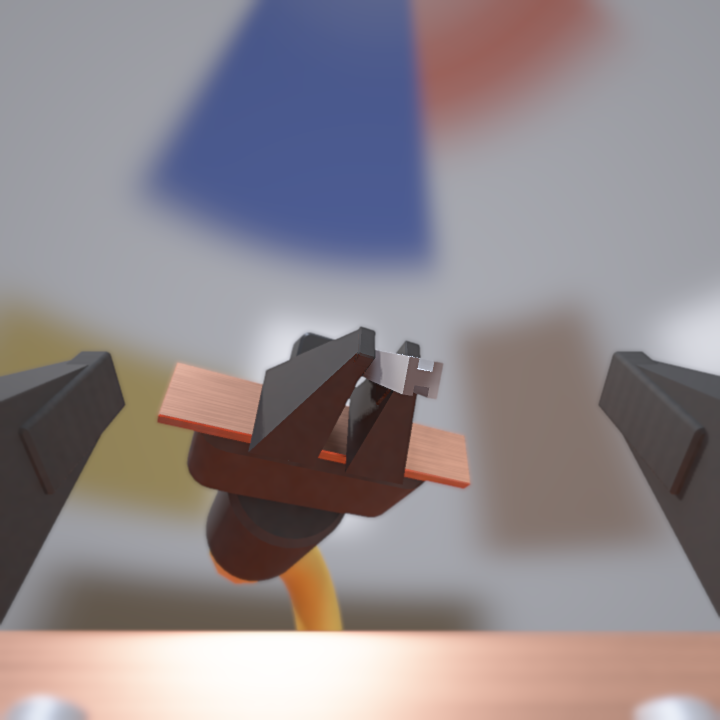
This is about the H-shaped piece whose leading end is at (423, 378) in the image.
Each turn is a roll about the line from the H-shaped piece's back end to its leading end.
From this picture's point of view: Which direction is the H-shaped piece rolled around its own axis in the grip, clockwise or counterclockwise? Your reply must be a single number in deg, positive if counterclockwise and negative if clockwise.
6
